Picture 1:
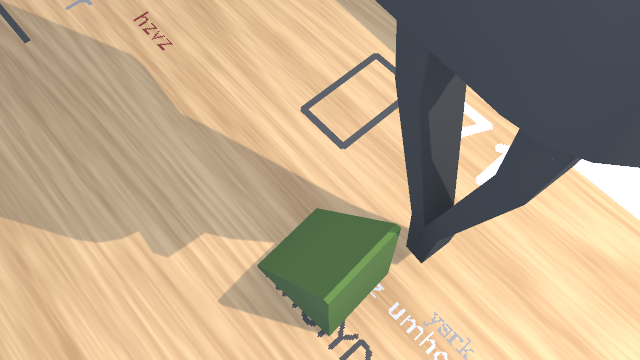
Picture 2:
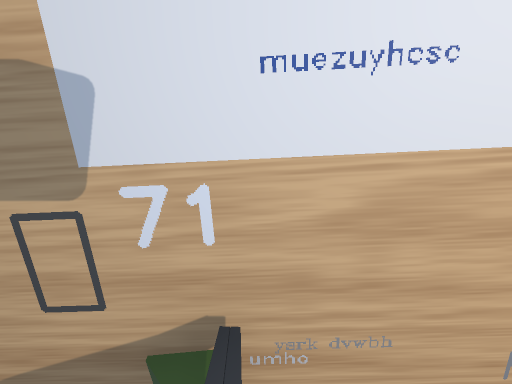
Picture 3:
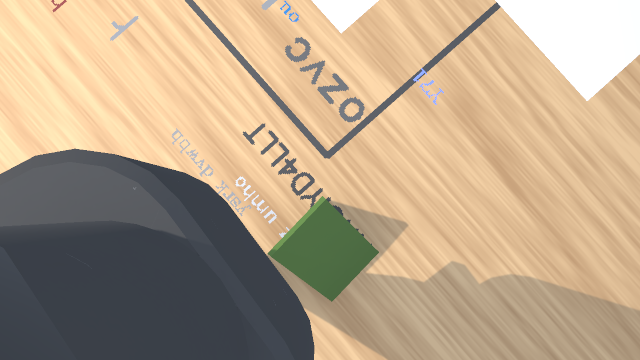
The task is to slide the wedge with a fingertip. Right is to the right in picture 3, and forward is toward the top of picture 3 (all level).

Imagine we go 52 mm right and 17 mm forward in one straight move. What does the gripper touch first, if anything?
The wedge
